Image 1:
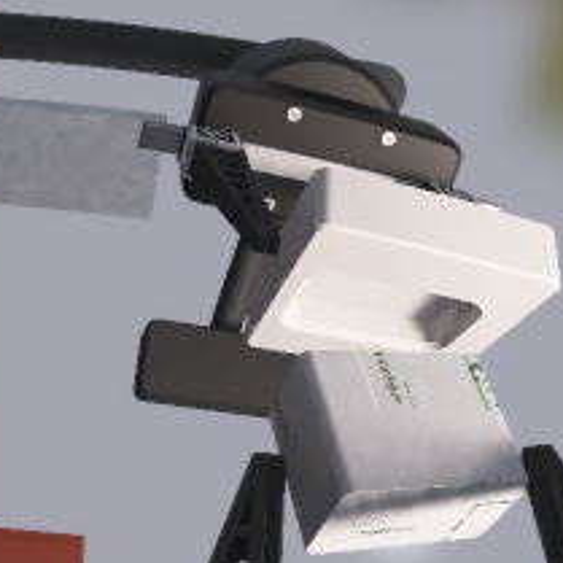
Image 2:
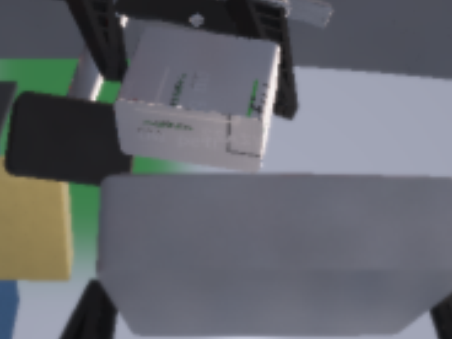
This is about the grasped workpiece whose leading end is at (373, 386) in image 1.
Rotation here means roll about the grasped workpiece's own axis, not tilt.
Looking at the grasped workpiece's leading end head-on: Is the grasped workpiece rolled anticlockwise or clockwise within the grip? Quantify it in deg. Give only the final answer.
22 deg anticlockwise
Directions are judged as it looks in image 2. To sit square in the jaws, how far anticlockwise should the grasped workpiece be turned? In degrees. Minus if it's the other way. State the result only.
-22
